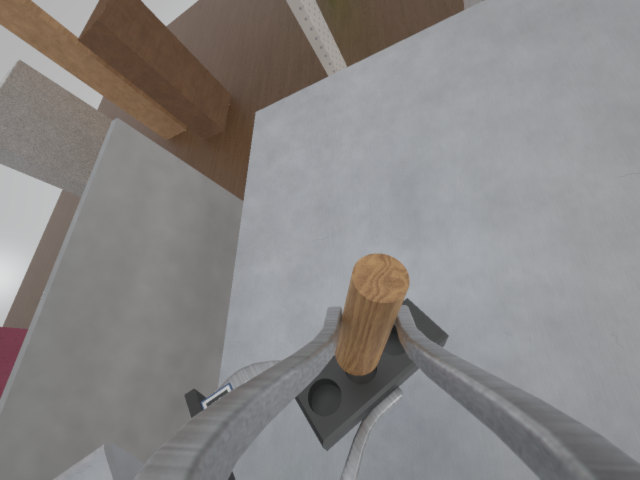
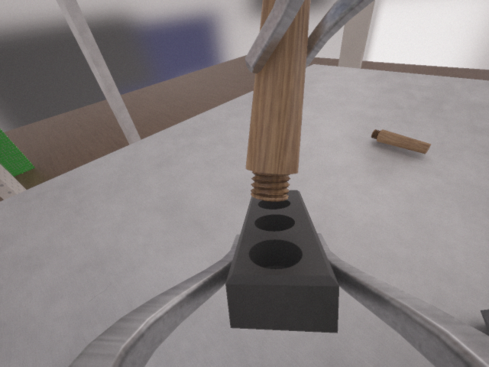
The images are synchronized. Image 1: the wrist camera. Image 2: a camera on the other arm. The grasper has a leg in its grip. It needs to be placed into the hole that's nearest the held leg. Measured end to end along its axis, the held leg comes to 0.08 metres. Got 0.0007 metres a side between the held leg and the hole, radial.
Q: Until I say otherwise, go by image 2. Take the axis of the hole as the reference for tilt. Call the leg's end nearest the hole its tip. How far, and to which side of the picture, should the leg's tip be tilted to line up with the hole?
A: 8° to the right
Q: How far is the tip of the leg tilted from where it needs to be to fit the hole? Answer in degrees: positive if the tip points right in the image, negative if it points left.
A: -8°
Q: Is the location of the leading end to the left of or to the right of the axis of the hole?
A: left
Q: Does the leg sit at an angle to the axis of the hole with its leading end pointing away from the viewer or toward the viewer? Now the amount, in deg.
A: toward, 4°
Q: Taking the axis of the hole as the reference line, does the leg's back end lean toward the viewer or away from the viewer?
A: away
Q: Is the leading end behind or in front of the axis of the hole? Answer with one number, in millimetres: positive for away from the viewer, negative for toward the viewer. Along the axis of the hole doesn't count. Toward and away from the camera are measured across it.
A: -1
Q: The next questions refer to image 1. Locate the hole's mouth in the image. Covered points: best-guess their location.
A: (360, 366)
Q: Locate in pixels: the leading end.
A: (355, 358)
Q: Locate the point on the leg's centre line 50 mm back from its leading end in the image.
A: (367, 319)
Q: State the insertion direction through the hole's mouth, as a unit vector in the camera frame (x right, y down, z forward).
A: [0.15, 0.65, 0.74]
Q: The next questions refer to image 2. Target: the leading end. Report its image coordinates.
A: (269, 196)
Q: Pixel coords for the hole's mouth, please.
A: (274, 222)
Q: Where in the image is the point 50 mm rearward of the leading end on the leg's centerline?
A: (280, 65)
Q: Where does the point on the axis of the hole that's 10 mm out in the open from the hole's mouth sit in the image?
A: (273, 200)
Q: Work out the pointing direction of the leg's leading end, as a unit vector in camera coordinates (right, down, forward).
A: [-0.06, 0.98, 0.18]
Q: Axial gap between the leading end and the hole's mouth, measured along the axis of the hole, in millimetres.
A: 12 mm
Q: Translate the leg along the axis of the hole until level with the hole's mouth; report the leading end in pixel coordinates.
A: (270, 223)
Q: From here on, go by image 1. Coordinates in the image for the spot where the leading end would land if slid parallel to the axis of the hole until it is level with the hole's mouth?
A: (356, 366)
